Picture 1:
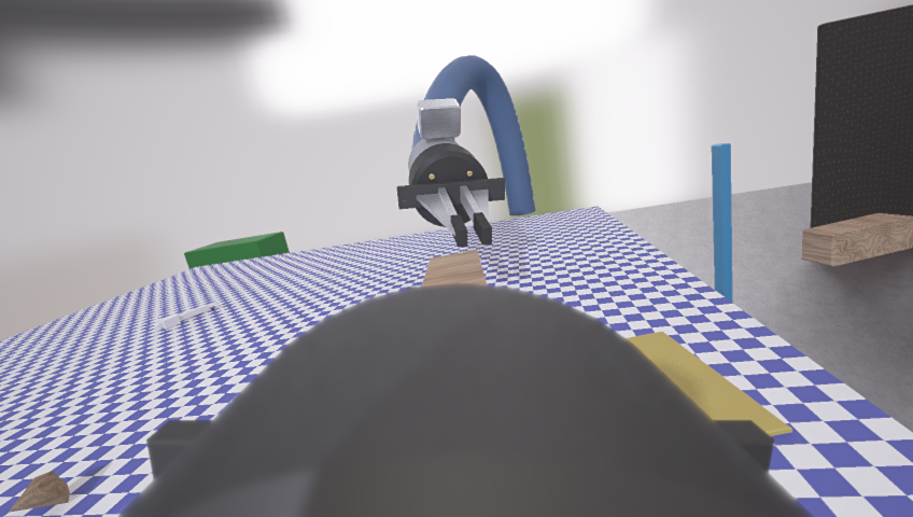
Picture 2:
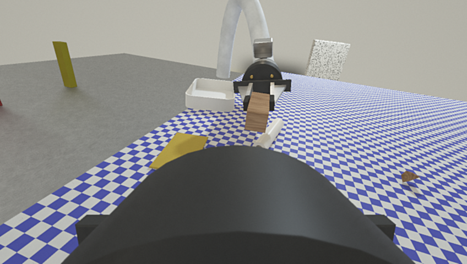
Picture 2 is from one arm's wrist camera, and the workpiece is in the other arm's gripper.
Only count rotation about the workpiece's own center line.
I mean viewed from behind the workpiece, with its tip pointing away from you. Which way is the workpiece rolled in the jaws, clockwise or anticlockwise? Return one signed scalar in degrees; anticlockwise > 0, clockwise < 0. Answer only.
+10
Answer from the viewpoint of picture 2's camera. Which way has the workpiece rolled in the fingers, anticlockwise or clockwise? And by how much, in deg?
clockwise, 10 deg
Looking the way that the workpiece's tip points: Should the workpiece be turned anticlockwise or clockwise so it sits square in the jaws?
clockwise
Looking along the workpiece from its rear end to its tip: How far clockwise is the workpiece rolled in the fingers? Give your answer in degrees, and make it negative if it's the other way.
-10
